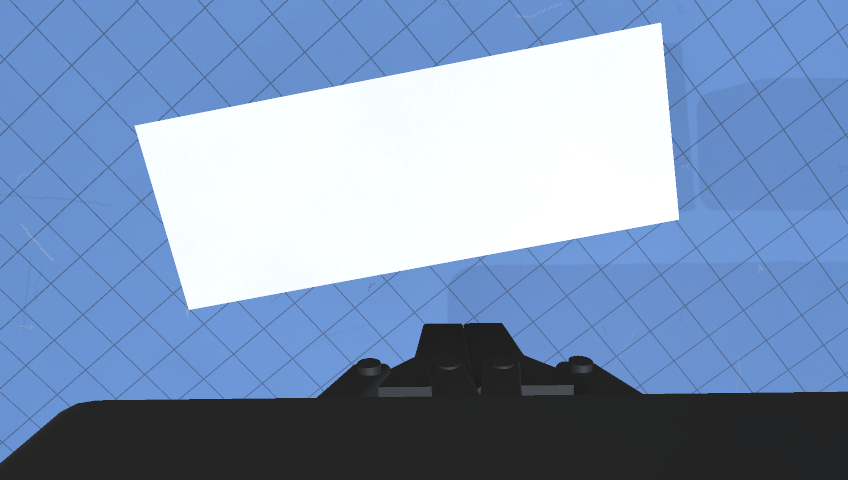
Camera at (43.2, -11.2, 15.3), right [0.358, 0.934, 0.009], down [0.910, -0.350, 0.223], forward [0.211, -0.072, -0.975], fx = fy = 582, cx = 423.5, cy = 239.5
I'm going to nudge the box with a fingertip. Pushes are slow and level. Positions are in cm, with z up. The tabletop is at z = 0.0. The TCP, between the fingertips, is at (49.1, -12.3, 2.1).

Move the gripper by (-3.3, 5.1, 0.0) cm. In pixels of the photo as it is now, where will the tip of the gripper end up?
(622, 153)

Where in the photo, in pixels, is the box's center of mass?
(413, 167)

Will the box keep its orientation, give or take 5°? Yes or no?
No

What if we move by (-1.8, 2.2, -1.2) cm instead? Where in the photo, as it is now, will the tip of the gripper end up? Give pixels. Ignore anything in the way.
(515, 247)
